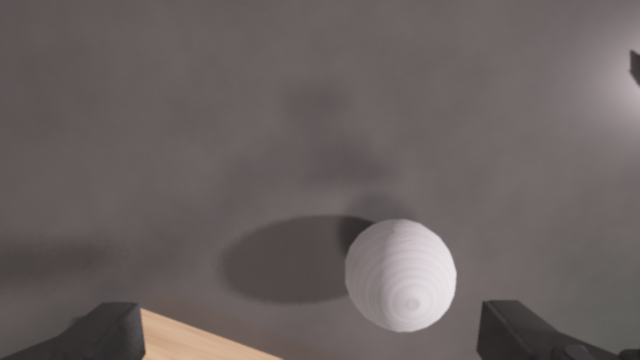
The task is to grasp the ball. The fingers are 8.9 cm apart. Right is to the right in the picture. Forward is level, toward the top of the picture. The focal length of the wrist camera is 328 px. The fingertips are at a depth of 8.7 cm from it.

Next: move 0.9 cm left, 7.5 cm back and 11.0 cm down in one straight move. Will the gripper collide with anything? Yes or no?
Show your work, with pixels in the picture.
Path of the gripper's tip: (312, 326) to (300, 317)
Height above the table: 9.3 cm to -1.7 cm
After 5.2 cm, a finger hits the ball at (417, 307).
Answer: Yes

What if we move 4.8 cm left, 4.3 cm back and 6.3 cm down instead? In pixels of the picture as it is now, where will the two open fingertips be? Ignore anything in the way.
(120, 321) and (306, 320)

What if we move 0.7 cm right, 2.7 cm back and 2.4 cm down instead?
(206, 350) and (456, 348)

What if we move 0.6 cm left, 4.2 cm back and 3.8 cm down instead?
(187, 358) and (407, 356)

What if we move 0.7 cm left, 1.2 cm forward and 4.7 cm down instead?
(183, 221) and (407, 221)

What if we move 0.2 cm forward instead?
(142, 321) and (479, 318)

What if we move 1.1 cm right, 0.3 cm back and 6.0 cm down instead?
(237, 245) and (436, 245)

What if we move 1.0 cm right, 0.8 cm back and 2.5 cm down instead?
(212, 299) and (468, 298)
